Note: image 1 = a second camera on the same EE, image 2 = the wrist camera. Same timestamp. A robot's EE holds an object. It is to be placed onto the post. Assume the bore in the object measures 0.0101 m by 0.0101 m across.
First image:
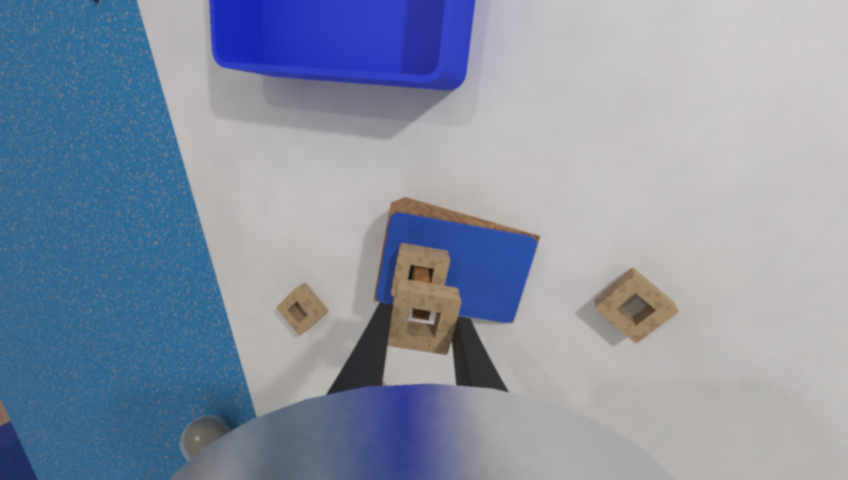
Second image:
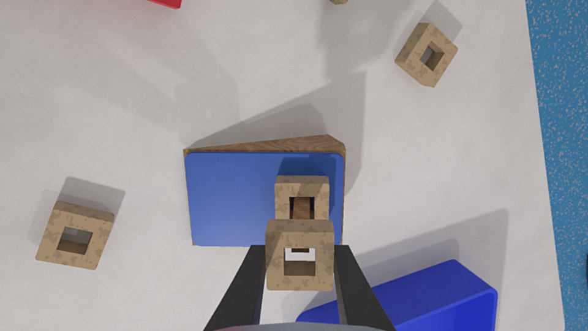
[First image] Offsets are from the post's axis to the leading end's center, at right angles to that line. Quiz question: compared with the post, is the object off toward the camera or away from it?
Toward it
